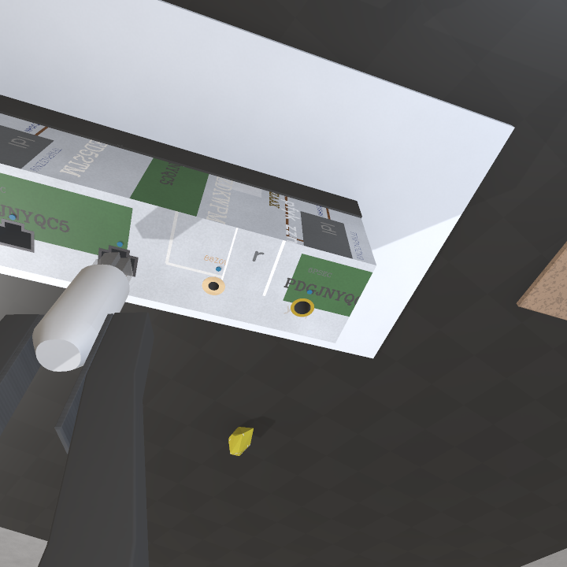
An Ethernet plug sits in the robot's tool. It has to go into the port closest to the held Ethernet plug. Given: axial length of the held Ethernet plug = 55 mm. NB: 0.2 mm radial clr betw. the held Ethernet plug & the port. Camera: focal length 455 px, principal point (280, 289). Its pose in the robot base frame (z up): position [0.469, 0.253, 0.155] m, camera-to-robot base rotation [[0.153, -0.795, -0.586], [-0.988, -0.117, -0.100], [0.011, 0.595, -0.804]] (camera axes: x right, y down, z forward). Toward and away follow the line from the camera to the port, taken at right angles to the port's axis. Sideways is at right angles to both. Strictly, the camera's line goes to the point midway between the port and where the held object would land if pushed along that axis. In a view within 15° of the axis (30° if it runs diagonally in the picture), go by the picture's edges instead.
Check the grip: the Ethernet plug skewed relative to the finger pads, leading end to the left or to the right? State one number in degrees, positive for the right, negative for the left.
-4
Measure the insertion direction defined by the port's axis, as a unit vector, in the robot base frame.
[0.00, 0.00, -1.00]
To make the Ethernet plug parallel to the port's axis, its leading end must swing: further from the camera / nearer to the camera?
nearer
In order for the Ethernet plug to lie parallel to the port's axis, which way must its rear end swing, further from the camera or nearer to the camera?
further
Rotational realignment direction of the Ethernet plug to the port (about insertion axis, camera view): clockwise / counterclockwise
clockwise
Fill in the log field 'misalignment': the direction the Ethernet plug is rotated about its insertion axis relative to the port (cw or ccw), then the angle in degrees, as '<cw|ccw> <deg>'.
ccw 18
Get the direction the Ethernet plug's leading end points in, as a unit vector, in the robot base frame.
[-0.19, 0.04, -0.98]
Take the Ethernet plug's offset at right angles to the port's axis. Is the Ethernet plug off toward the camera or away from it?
toward
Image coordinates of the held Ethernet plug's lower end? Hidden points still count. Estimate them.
(115, 266)
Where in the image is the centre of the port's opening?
(117, 262)
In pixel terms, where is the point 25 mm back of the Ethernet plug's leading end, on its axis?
(94, 299)
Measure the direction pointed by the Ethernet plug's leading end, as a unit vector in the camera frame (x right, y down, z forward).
[-0.08, -0.44, 0.90]
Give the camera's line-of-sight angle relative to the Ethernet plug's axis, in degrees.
27
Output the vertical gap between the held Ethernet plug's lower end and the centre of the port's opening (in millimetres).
9.4
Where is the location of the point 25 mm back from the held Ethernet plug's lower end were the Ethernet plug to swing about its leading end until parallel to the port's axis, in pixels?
(92, 311)
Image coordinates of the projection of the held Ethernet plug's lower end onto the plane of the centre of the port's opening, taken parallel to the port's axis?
(122, 252)
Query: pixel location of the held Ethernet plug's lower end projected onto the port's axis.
(110, 277)
